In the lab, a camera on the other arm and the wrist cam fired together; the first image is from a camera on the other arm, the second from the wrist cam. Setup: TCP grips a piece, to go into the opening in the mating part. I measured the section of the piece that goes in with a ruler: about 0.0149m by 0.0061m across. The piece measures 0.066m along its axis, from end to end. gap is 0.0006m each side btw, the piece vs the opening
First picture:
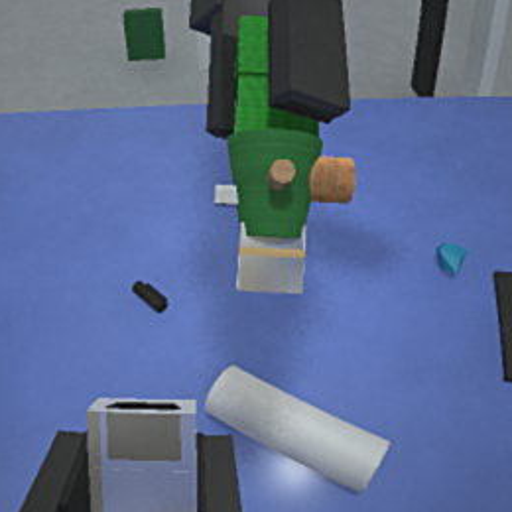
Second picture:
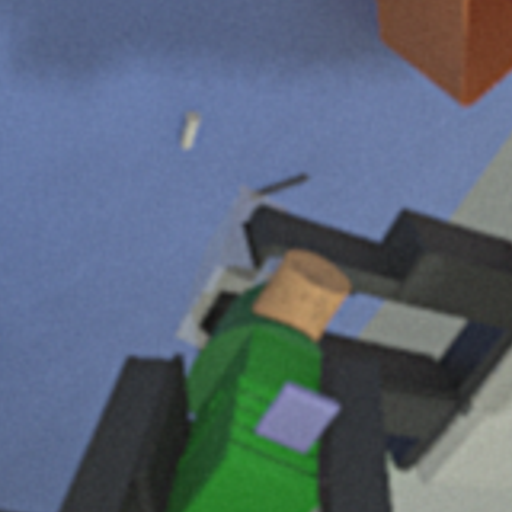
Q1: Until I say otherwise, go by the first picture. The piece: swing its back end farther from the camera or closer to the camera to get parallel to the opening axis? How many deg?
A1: closer, 1 deg
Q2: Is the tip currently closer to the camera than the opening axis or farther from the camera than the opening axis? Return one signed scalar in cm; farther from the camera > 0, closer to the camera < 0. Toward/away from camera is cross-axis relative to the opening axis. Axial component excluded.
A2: 0.05
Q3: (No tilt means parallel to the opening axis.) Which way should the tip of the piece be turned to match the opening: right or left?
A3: Right
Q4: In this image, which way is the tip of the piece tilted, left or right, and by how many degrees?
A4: Left, 5 degrees
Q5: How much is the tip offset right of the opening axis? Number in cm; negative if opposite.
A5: 2.79
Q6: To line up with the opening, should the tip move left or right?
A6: left
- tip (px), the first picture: [268, 292]
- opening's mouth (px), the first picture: [144, 405]
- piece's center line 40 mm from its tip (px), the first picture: [275, 123]
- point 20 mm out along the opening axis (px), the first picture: [142, 318]
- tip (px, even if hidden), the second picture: [270, 285]
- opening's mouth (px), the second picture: [223, 316]
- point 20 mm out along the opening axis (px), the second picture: [210, 367]
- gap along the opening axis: 2.55 cm
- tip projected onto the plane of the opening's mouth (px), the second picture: [281, 224]
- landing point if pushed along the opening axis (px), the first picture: [270, 403]
